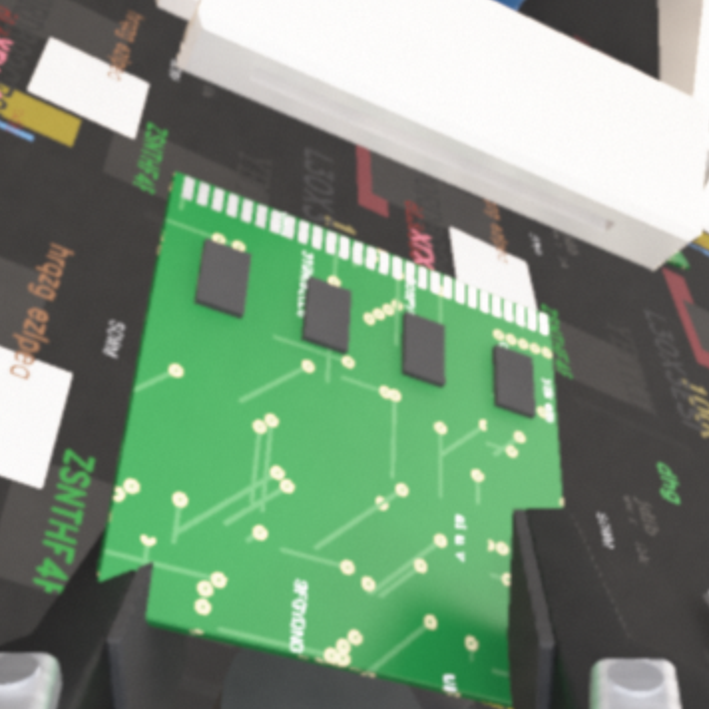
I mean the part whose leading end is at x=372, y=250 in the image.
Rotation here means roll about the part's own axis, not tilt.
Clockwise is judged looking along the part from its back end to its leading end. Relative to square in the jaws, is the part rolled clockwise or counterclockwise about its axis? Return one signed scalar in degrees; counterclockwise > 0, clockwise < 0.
-29

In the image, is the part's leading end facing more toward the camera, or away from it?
Away

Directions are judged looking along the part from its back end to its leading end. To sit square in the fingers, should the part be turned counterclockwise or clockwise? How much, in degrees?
Counterclockwise, 29 deg
